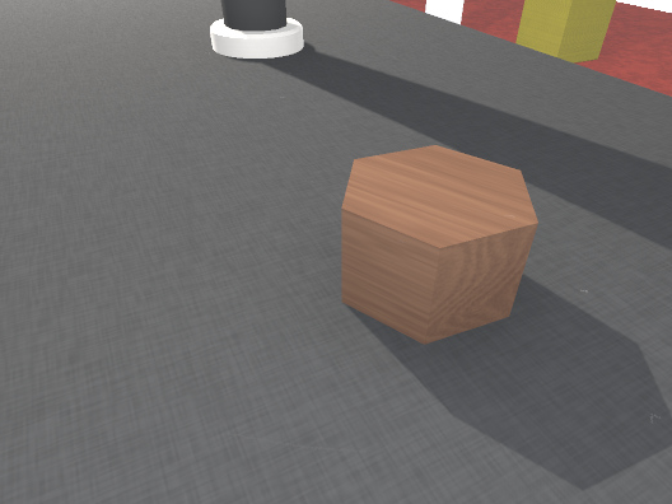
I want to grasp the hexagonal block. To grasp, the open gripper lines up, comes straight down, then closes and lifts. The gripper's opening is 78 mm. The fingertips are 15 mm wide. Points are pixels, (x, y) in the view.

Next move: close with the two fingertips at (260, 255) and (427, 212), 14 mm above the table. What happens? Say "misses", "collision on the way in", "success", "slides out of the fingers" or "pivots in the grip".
collision on the way in
